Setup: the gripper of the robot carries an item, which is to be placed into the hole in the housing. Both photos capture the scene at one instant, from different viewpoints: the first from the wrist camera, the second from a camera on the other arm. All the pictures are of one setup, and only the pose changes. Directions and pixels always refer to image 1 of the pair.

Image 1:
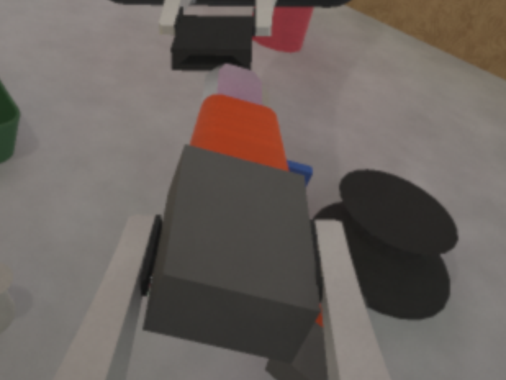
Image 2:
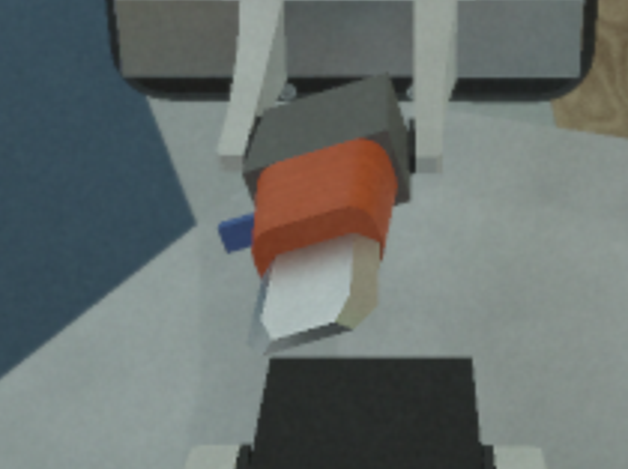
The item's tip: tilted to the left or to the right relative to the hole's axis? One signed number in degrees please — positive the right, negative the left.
-1
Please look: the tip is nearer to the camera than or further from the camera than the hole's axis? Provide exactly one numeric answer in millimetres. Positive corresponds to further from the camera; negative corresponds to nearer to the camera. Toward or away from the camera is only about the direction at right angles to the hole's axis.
-2.0
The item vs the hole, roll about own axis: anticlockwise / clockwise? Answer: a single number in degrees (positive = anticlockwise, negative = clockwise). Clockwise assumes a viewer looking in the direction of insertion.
-18
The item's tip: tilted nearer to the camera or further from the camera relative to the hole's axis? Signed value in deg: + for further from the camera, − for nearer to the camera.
-3
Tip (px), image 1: (239, 70)
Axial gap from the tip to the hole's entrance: 8.1 mm

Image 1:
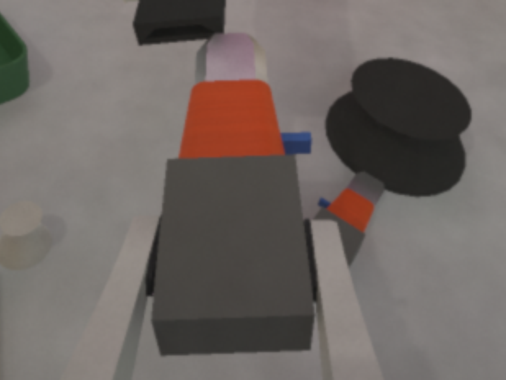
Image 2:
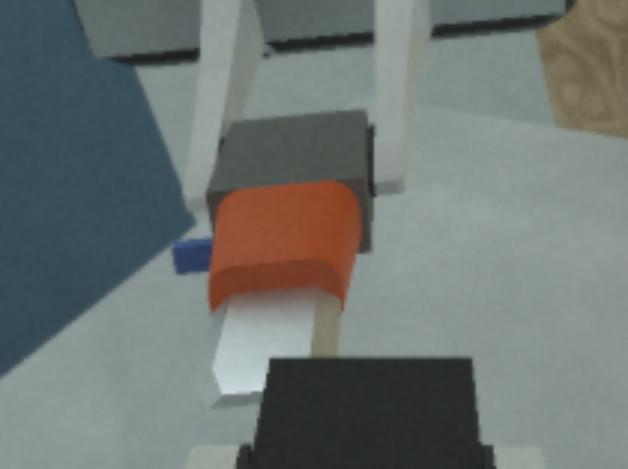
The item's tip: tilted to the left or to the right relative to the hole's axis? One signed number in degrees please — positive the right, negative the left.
-2
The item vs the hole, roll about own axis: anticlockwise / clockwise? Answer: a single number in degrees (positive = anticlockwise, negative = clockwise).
-6
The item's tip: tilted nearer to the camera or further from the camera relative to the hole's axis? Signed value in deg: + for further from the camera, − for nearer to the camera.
-2
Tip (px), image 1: (230, 35)
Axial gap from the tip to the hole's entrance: 0.7 mm

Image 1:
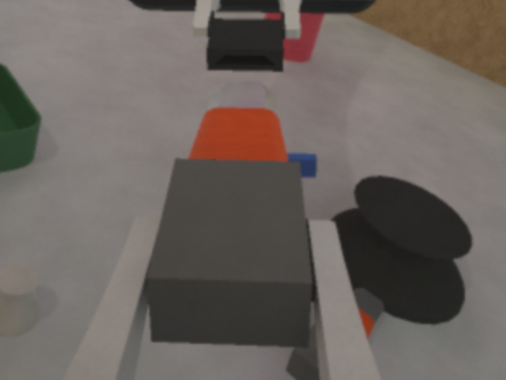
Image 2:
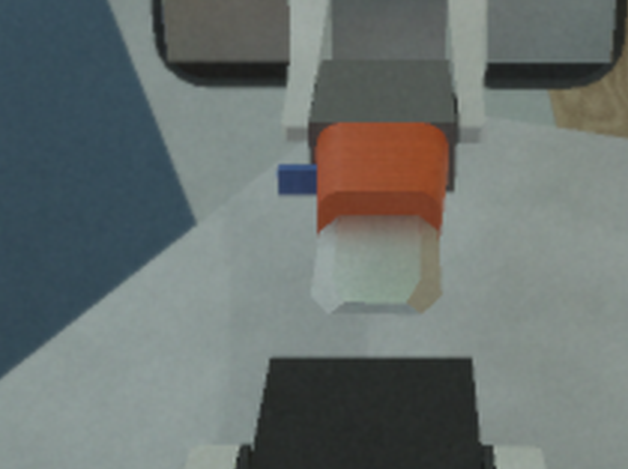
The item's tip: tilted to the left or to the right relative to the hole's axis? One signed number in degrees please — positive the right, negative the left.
0
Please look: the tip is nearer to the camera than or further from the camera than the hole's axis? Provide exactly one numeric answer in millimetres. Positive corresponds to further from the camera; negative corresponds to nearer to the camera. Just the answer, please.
0.0
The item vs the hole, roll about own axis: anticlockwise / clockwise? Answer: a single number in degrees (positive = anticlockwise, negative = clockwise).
0
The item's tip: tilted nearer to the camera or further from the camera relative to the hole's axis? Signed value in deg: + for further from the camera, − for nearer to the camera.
0
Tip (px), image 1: (243, 84)
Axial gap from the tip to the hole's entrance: 16.1 mm

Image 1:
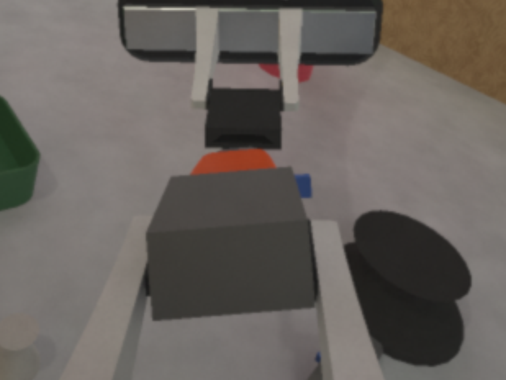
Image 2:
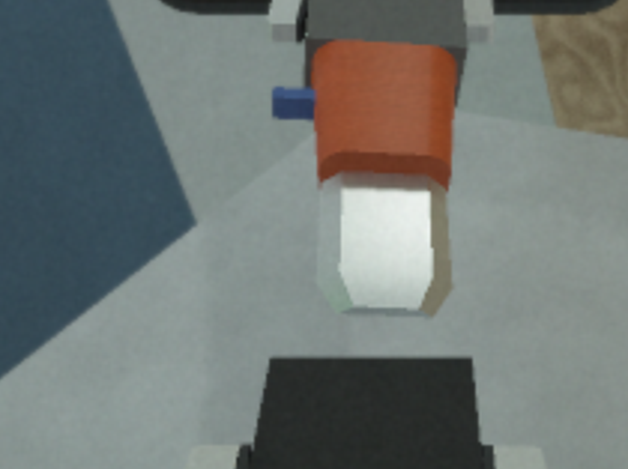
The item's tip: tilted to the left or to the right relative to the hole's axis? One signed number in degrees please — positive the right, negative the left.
0
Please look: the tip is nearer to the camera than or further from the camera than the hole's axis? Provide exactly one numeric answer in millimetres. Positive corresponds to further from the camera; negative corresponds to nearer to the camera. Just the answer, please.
-2.9
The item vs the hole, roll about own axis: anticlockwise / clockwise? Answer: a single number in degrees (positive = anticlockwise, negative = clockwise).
5
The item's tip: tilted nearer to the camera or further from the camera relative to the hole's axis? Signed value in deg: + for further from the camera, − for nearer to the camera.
22
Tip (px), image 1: (236, 151)
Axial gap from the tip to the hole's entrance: 11.0 mm

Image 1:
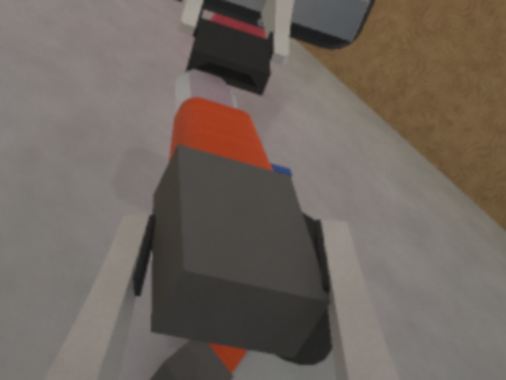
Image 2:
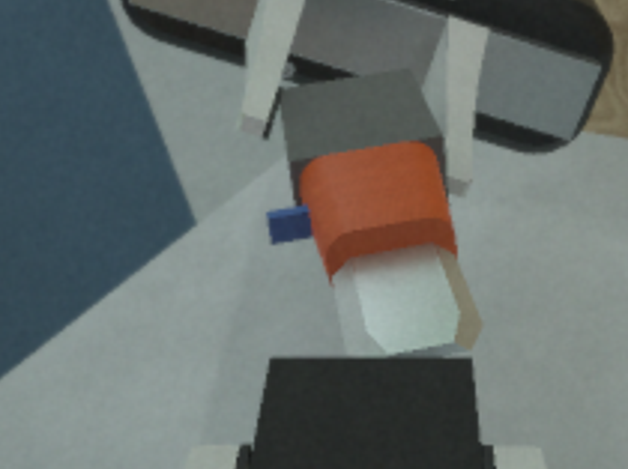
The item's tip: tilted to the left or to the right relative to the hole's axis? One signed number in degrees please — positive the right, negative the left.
-10
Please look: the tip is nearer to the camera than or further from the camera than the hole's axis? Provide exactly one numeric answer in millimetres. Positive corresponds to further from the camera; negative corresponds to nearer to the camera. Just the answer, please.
-1.0
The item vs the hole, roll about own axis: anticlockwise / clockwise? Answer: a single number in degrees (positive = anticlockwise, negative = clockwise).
-6
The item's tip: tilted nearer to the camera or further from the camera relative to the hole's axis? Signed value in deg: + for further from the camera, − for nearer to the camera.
-1
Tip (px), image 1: (206, 76)
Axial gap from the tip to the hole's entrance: 5.9 mm

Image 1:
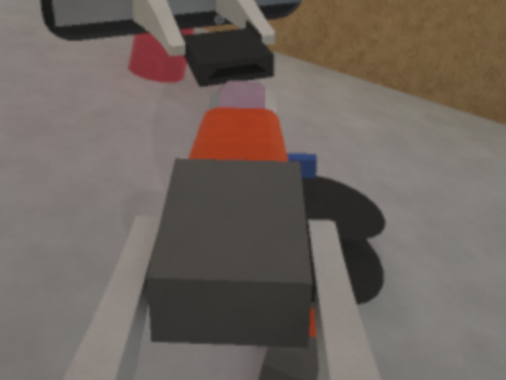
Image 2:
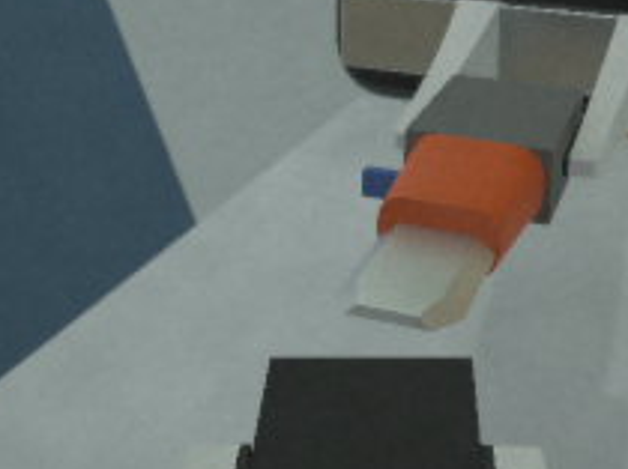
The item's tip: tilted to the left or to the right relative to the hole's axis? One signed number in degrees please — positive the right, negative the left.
19
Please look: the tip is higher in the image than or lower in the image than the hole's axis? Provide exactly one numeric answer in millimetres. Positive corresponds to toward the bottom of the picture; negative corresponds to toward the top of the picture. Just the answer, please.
-1.4
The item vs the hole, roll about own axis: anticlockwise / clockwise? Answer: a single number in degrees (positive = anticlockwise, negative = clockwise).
0
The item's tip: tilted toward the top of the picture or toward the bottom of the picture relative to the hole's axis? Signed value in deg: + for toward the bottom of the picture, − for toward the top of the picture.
-2
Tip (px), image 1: (243, 84)
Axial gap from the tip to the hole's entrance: 12.2 mm
